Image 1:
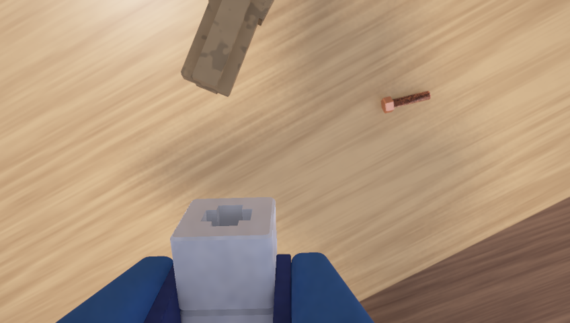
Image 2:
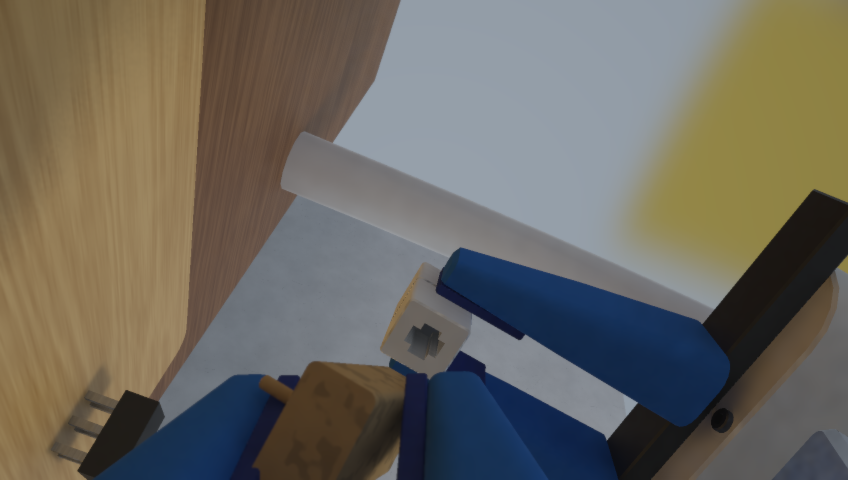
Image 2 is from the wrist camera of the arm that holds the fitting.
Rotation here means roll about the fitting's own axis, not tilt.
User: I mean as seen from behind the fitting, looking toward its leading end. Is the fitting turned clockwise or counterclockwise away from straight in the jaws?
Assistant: clockwise

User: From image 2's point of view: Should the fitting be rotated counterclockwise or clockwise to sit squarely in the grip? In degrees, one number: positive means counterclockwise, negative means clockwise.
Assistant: 29.3

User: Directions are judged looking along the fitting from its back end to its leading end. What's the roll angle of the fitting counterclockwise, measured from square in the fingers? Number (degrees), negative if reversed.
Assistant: -29.3

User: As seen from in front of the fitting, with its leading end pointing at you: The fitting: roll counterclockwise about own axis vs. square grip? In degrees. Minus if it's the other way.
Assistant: 29.3
